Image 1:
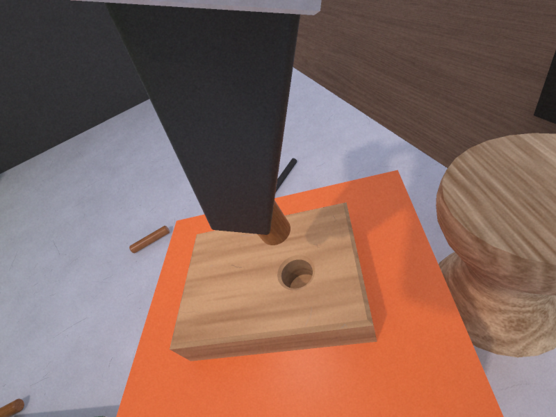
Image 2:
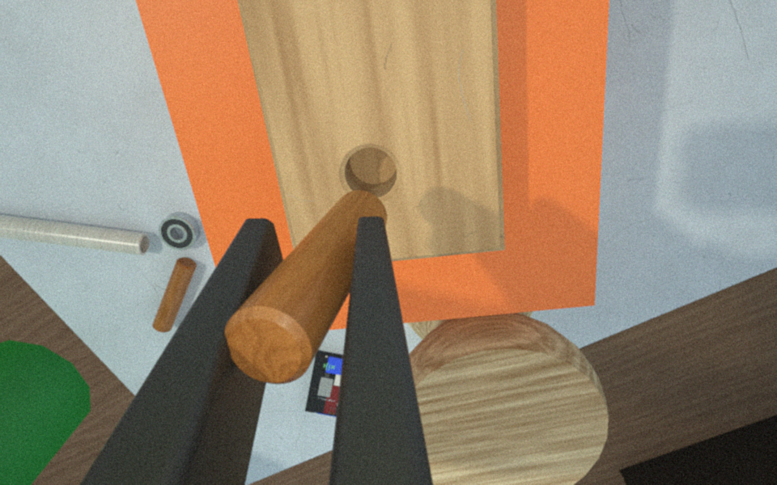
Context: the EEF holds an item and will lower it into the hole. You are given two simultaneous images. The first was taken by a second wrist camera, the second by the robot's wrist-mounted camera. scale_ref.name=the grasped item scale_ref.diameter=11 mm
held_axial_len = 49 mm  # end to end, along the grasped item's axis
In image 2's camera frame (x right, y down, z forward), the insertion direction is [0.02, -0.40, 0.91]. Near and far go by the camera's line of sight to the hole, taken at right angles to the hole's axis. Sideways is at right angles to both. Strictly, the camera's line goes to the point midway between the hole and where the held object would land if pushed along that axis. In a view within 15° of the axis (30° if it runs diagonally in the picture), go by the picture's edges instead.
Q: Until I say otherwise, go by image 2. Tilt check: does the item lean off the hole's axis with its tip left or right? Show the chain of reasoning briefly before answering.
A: Tip at (362, 214)
30 mm back along its center line: (315, 280)
If it were straight, that would be at (345, 283)
The difference has a component of 30.9 px left
At about 6.69 px/mm, that's 30.9 / 6.69 = 4.6 mm
Its rear end leans asin(4.6 / 30) = 9° that way, so its tip points right
So: Right
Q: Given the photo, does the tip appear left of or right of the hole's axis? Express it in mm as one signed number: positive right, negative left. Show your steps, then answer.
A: Tip at (362, 214), hole at (370, 174)
Gap along the axis ≈ 27.6 mm
Pushed straight in, it lands at (370, 177)
Its miss has a component of 0.9 px right
Scale that way ≈ 3.91 px/mm
Offset = 0.9 / 3.91 = 0.2 mm
So: 0.2
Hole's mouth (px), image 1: (295, 272)
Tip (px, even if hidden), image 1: (276, 232)
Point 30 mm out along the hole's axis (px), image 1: (272, 228)
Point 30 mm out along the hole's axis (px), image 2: (360, 215)
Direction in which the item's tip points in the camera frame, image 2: [0.17, -0.39, 0.91]
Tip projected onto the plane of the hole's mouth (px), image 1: (297, 271)
